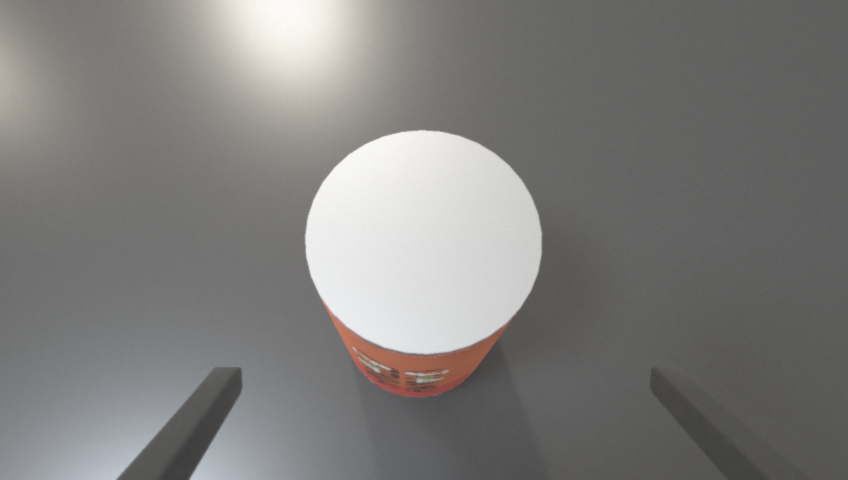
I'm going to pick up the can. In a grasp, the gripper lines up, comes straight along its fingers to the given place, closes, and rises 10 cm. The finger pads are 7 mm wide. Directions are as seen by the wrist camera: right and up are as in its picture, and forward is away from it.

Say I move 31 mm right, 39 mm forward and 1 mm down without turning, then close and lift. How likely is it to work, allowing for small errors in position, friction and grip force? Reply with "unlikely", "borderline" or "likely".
unlikely

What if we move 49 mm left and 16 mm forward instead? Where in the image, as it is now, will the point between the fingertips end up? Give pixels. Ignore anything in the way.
(262, 365)

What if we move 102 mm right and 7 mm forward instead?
(845, 372)

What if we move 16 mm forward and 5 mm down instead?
(445, 384)

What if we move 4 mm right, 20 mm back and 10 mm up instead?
(467, 353)
